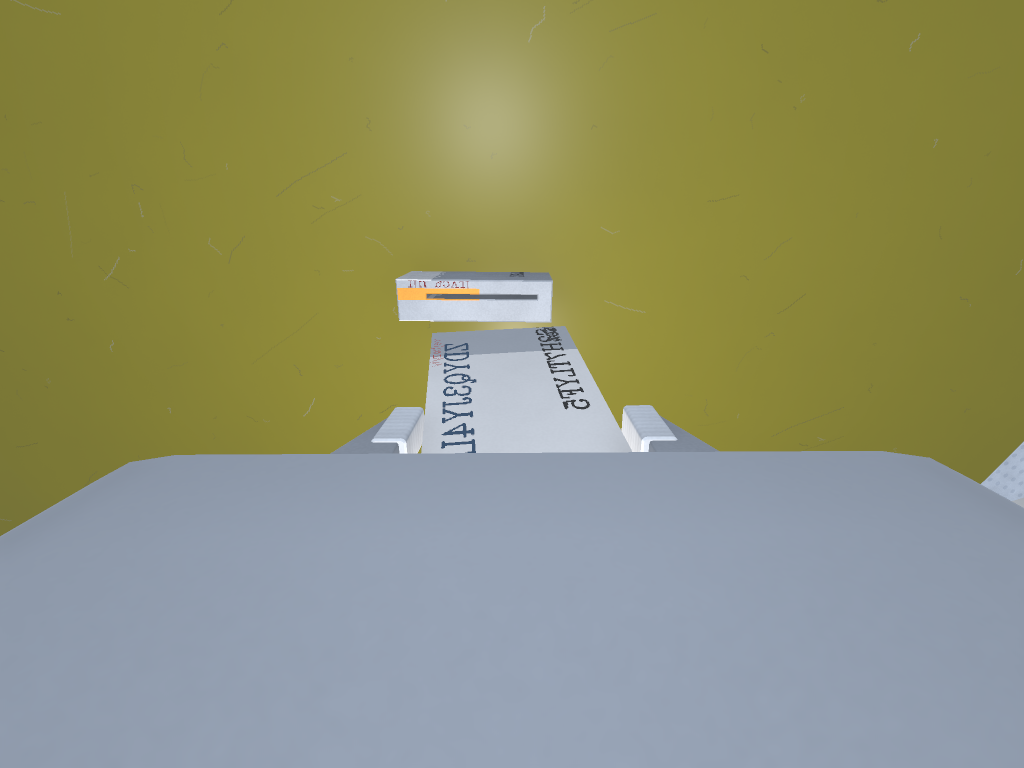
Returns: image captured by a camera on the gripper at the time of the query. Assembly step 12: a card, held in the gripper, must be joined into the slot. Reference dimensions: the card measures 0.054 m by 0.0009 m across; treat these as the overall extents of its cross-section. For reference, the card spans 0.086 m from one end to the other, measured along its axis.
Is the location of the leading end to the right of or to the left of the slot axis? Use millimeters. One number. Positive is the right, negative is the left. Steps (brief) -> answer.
Leading end at (499, 330), slot at (481, 296)
Gap along the axis ≈ 47.2 mm
Pushed straight in, it lands at (503, 308)
Its miss has a component of 21.9 px to the right
Scale that way ≈ 1.99 px/mm
Offset = 21.9 / 1.99 = 11.0 mm
Answer: 11.0
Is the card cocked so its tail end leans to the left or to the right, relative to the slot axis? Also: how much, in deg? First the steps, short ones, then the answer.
Leading end at (499, 330)
50 mm back along its center line: (513, 395)
If it were straight, that would be at (491, 368)
The difference has a component of 21.6 px to the right
At about 3.26 px/mm, that's 21.6 / 3.26 = 6.6 mm
Its tail end leans asin(6.6 / 50) = 8° that way, so its leading end points to the left
Answer: 8° right
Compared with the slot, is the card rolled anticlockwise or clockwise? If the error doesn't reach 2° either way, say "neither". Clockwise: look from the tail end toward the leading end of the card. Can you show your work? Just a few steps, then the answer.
Across its leading end, its midline runs from (435, 333) to (561, 327)
Matched to the slot, that would run from (435, 332) to (561, 328)
So it's rolled about 1° anticlockwise
Answer: neither
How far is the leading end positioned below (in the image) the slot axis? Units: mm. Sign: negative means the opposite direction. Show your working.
Leading end at (499, 330), slot at (481, 296)
Gap along the axis ≈ 47.2 mm
Pushed straight in, it lands at (503, 308)
Its miss has a component of 11.6 px toward the bottom of the picture
Scale that way ≈ 2.0 px/mm
Offset = 11.6 / 2.0 = 5.8 mm
Answer: 5.8
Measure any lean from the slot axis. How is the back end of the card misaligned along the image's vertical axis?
Tilted down
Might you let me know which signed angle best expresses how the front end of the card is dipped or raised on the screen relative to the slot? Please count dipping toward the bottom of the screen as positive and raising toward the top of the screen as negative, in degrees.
-10°
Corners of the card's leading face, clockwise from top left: (435, 332), (561, 326), (561, 328), (435, 334)
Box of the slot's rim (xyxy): [426, 293, 537, 299]
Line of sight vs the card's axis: 24°
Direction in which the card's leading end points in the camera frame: [-0.12, -0.52, 0.85]
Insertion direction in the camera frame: [0.01, -0.36, 0.93]
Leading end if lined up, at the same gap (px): (472, 316)
